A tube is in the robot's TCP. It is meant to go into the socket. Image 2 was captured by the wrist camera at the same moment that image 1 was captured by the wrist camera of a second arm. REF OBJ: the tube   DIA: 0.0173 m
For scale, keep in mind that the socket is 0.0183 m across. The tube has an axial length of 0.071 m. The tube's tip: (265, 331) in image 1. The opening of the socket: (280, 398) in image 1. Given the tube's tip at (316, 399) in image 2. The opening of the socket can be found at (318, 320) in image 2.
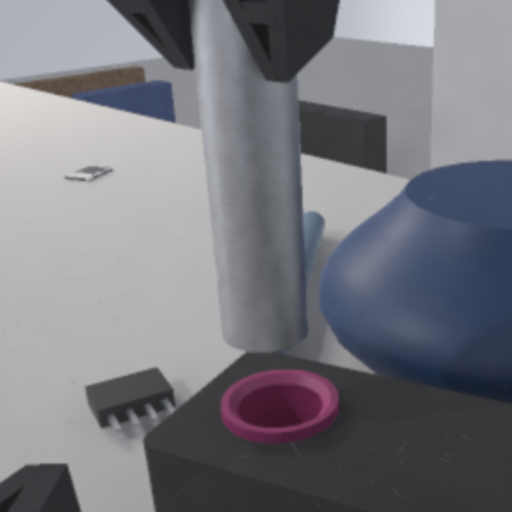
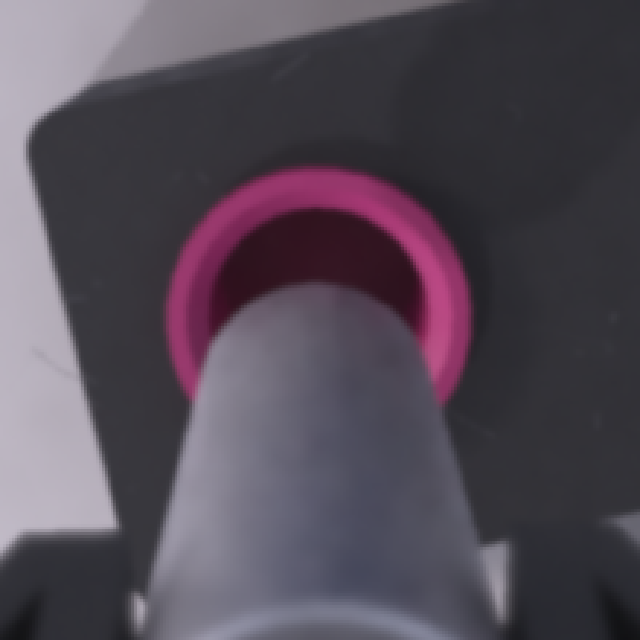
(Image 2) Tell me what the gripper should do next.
Move the tube 2.6 mm up in the image. Then push it straight in.

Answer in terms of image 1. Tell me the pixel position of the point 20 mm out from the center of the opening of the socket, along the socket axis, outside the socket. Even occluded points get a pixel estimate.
(274, 314)

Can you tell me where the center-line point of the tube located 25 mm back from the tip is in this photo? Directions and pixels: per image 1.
(257, 213)

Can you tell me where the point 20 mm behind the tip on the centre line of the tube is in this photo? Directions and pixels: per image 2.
(317, 472)

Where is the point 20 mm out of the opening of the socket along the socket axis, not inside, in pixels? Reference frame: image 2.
(318, 373)

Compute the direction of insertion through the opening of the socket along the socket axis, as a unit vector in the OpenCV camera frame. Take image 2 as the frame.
[0.00, -0.12, 0.99]

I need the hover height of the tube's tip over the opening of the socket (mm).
17.2

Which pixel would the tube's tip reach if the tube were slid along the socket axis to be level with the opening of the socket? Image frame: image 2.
(316, 351)

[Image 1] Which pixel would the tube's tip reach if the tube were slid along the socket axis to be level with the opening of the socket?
(271, 403)
